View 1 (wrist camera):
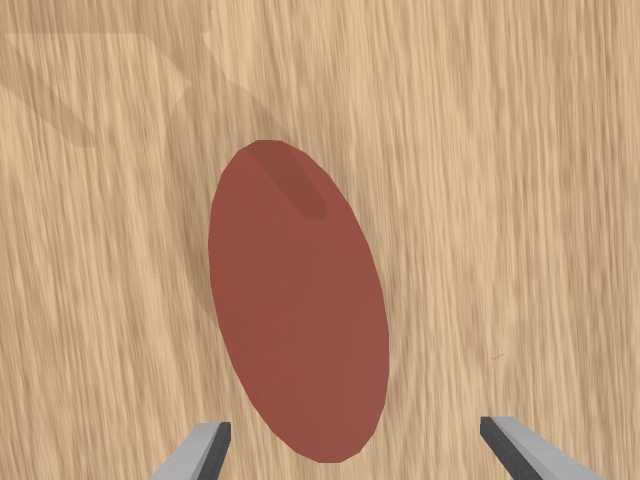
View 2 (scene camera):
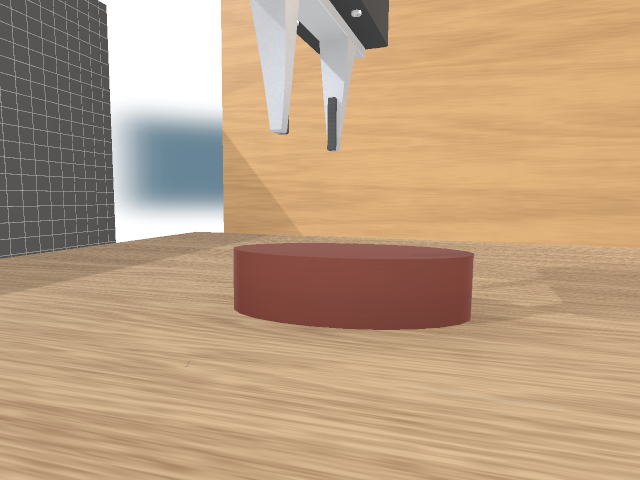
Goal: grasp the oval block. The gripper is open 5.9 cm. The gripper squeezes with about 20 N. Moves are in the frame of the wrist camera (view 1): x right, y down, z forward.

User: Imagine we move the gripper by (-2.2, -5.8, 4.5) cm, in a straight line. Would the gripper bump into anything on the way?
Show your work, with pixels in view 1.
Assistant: Path of the gripper's tip: (356, 427) to (280, 201)
Height above the table: 8.4 cm to 3.4 cm
Nothing is in the way.
Answer: No.

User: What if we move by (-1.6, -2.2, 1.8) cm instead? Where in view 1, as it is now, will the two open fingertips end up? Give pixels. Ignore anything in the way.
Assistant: (190, 320) and (399, 317)

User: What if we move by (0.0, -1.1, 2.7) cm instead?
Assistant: (250, 352) and (444, 348)

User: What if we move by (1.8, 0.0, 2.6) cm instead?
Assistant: (308, 390) and (504, 386)

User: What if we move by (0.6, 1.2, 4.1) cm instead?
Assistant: (274, 409) and (448, 406)

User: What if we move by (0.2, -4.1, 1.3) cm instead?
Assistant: (250, 255) and (469, 252)
